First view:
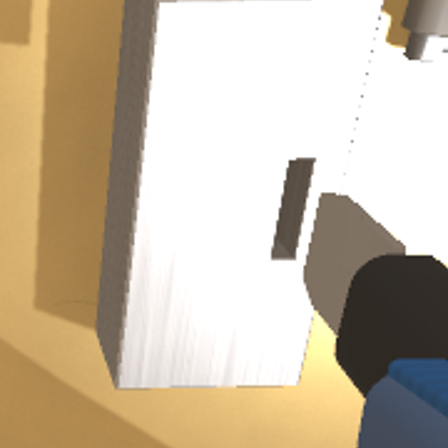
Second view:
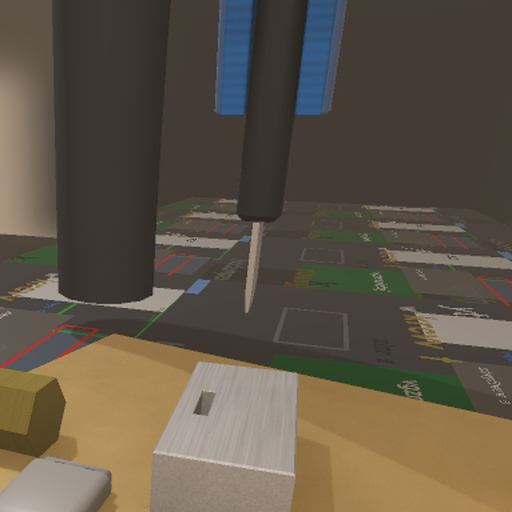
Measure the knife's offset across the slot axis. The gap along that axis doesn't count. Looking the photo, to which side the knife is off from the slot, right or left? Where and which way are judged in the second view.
Right
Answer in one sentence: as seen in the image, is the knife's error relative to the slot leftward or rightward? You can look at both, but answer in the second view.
Its error is rightward.
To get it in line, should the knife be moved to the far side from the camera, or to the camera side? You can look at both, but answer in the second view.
To the far side from the camera, 15.0 mm.
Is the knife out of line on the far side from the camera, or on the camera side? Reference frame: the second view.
On the camera side, 15.0 mm.
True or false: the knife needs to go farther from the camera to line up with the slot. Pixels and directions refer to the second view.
True
